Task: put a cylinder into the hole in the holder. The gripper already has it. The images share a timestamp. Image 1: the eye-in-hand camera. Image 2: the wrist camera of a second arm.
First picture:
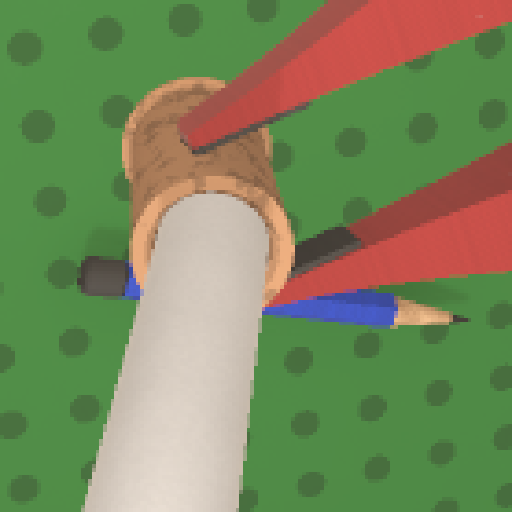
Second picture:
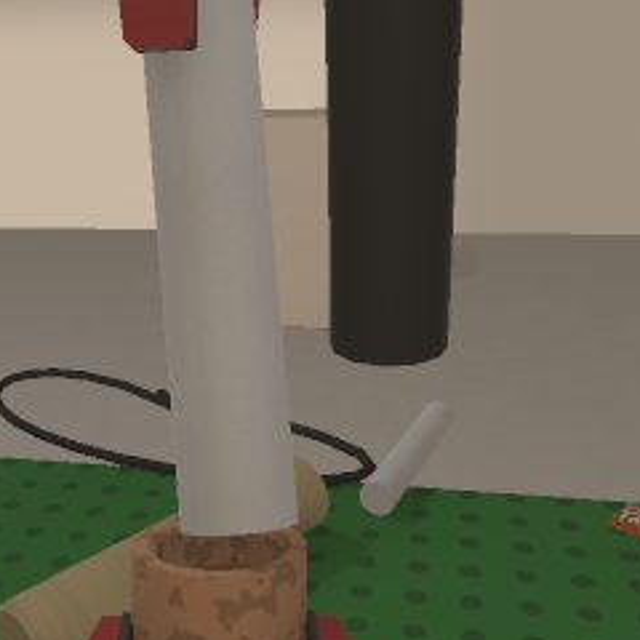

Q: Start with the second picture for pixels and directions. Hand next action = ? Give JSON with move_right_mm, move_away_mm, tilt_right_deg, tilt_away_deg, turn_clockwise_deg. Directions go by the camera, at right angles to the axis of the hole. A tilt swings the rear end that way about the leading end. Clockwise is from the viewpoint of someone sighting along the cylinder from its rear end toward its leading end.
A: {"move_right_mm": -2.6, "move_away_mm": 0.9, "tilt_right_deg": 5, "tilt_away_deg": -11, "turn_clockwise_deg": 0}
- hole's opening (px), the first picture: (212, 252)
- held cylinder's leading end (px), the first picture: (213, 241)
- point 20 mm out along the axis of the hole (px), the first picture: (222, 316)
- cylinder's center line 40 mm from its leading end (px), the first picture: (176, 432)
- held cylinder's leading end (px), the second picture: (239, 525)
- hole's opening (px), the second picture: (219, 542)
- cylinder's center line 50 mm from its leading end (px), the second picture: (207, 137)
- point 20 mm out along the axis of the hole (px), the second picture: (218, 389)
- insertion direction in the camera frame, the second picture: [0.00, 0.99, 0.14]
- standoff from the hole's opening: 2.6 mm
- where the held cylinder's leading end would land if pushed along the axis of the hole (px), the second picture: (239, 545)
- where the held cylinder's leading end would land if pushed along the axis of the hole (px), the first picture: (212, 234)
